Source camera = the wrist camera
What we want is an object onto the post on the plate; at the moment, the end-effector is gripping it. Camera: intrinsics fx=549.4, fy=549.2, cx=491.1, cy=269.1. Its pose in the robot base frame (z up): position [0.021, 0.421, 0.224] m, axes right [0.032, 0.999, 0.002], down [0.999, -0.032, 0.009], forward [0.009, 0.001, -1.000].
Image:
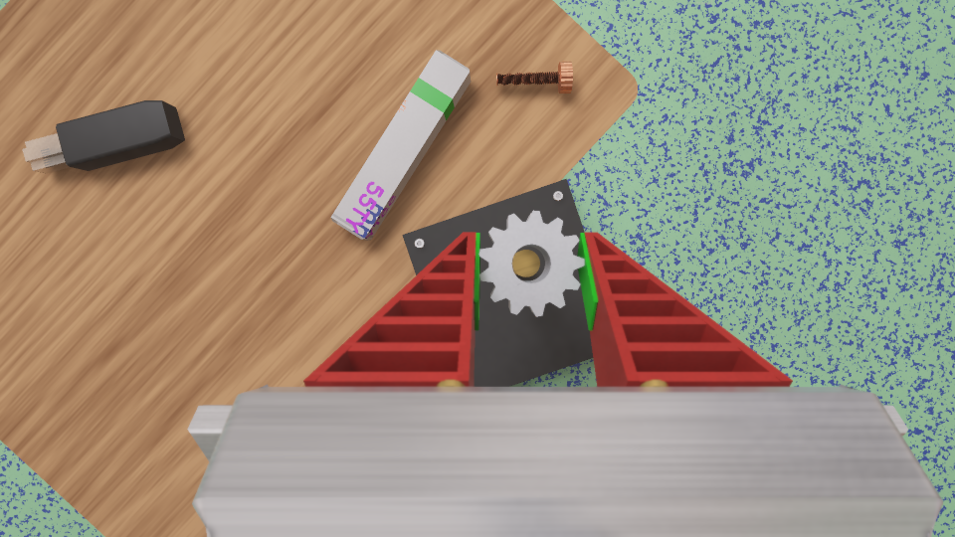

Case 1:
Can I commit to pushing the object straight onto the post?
Yes. It's lined up and straight, so guide it straight on.
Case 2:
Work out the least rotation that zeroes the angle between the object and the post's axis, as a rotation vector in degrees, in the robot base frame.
[0, 0, 0]
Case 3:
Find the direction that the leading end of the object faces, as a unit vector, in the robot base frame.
[0.00, 0.00, -1.00]
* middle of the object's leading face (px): (527, 263)
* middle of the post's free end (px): (526, 263)
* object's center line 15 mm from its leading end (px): (531, 263)
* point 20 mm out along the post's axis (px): (531, 263)
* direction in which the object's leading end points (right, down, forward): [0.00, -0.01, 1.00]
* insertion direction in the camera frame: [0.00, -0.01, 1.00]
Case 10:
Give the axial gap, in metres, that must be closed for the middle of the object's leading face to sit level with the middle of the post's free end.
Can't tell exactly when looking along the axis: probably 0.001 to 0.018 m. A look from the side would help.
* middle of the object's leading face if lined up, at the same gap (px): (528, 263)
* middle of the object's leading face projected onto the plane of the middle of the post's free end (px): (525, 263)
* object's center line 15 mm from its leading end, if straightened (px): (531, 263)
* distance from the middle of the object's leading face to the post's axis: 0.000 m
